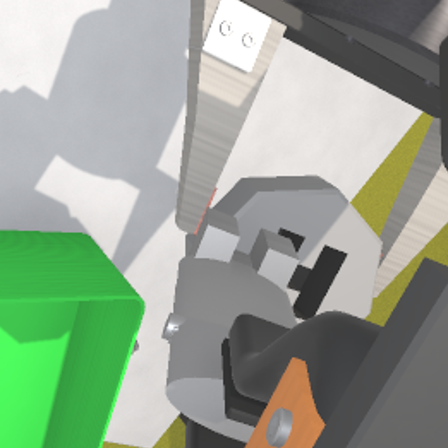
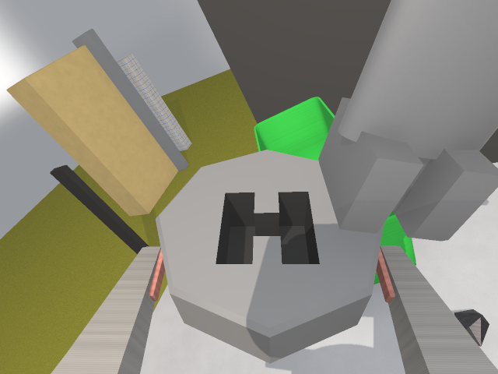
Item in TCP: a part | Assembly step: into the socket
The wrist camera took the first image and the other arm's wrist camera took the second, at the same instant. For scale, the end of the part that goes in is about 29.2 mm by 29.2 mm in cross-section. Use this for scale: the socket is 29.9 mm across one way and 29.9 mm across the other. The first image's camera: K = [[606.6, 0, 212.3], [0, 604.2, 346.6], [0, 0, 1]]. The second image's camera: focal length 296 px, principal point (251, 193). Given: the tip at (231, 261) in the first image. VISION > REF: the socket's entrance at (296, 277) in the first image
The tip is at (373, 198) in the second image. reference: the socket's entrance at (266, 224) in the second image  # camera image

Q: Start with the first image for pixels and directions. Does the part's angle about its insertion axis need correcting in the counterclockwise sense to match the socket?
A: No.
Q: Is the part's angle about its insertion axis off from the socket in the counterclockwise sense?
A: Yes.
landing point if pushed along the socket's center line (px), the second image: (365, 224)
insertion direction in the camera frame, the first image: [-0.24, -0.48, 0.84]
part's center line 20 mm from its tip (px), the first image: (234, 283)
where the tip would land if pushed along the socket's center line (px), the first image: (223, 249)
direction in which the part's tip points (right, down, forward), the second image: [-0.17, 0.74, 0.65]
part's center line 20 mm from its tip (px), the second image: (409, 139)
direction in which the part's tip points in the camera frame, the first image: [-0.01, -0.46, 0.89]
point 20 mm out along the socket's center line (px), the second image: (265, 177)
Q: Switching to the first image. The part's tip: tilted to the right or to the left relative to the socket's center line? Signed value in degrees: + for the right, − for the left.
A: 12.8
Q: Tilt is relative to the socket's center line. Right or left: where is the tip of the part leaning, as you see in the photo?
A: right
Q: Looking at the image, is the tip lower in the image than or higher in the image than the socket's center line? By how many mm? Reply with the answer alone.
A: 13.3 mm higher
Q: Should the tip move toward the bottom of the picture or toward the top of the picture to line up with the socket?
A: down
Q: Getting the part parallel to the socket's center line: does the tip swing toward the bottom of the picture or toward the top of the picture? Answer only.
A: up
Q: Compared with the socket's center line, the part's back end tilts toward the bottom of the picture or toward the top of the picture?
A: up
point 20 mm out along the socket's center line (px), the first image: (317, 299)
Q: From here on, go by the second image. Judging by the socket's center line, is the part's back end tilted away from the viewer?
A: yes
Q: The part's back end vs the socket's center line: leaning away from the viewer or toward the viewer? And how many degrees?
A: 6.1° away
